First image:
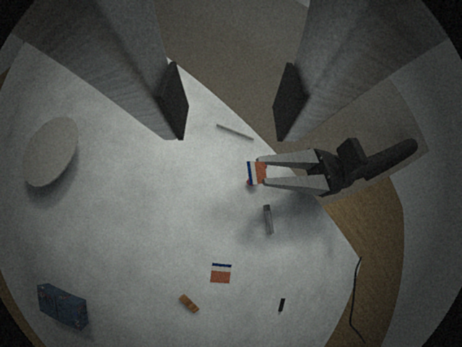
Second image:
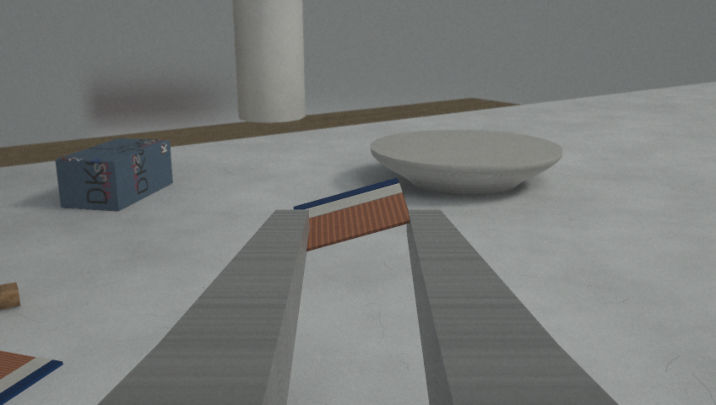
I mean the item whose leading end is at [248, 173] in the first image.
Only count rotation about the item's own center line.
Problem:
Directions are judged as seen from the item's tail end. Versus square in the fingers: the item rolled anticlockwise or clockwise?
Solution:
anticlockwise
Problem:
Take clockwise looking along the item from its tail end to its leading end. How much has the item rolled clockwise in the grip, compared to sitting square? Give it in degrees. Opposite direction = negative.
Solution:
-15
